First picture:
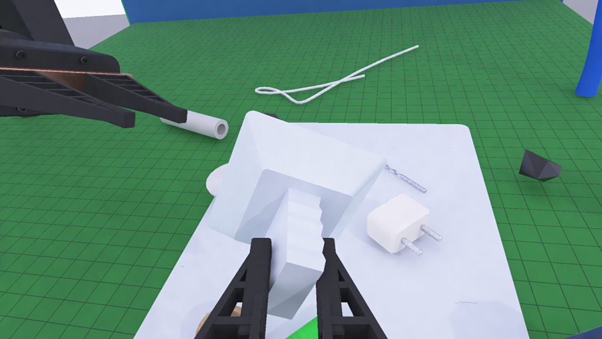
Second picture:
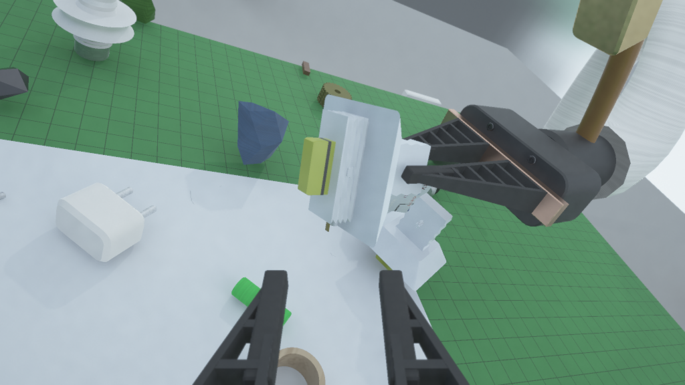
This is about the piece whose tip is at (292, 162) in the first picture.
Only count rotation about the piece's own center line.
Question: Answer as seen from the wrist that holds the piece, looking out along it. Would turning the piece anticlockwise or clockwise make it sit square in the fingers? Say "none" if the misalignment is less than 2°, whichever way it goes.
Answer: anticlockwise
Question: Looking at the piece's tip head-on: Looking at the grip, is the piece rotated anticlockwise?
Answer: yes
